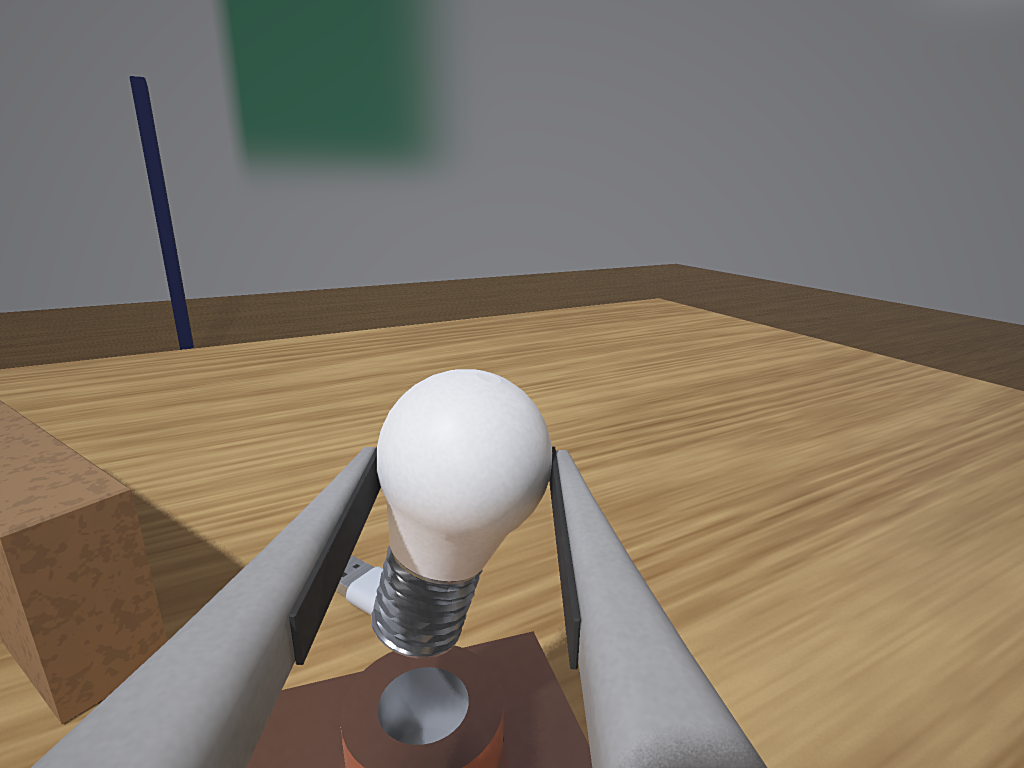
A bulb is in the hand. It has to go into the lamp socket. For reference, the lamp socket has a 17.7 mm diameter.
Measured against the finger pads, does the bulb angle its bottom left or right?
left

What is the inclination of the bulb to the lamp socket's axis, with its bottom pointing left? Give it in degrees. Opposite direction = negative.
+15

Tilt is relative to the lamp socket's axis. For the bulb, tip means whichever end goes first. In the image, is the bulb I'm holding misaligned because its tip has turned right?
No

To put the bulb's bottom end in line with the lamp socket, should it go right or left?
right

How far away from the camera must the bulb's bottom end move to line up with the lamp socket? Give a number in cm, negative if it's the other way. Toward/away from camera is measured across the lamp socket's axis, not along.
+0.13

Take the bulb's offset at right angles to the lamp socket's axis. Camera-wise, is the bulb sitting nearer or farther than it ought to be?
nearer

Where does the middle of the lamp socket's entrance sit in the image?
(423, 703)

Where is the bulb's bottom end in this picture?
(415, 624)

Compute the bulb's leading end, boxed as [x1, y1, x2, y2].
[373, 594, 456, 658]

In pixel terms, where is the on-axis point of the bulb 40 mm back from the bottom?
(473, 429)

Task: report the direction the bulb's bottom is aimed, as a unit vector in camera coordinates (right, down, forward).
[-0.28, 0.91, 0.31]

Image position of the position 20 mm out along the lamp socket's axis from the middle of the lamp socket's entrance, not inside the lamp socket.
(419, 621)

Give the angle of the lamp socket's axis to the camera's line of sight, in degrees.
42°

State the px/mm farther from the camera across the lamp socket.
4.3

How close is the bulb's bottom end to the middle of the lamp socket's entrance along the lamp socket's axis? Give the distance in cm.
2.05 cm

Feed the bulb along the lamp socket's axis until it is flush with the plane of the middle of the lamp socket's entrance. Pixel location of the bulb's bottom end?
(420, 709)

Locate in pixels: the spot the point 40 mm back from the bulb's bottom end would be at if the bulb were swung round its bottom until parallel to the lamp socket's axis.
(405, 421)
